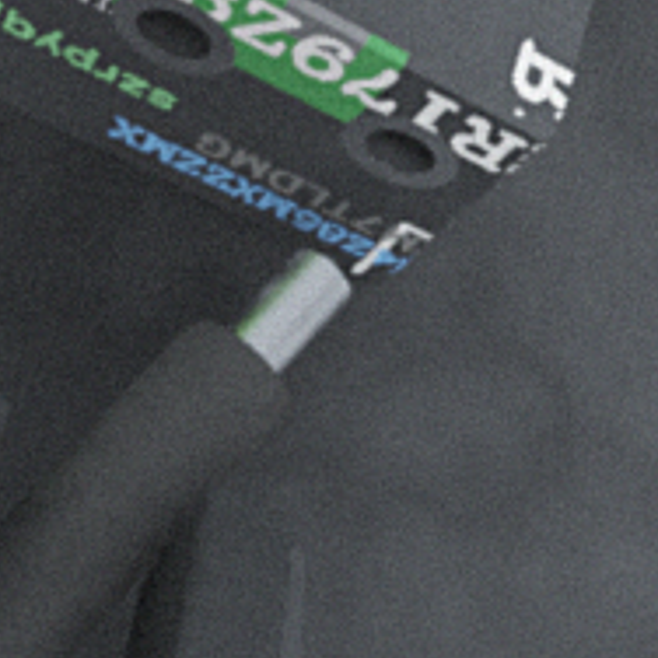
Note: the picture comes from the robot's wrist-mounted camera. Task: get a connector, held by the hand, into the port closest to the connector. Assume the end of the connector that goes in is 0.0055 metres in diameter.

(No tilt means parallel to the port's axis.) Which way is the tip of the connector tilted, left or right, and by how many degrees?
Right, 21 degrees

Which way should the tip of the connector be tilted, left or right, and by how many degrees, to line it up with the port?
Left, 21 degrees

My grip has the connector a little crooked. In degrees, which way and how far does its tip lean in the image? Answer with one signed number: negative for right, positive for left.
-21°

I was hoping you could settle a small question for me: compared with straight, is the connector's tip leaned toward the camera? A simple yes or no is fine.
No

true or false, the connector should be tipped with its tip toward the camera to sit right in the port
true

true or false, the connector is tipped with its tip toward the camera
false

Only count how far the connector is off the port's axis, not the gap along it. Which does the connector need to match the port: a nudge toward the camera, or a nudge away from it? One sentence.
It needs a nudge away from the camera.

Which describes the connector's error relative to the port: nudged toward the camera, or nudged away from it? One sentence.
It's nudged toward the camera.

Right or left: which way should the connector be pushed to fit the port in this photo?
It should be pushed to the right.
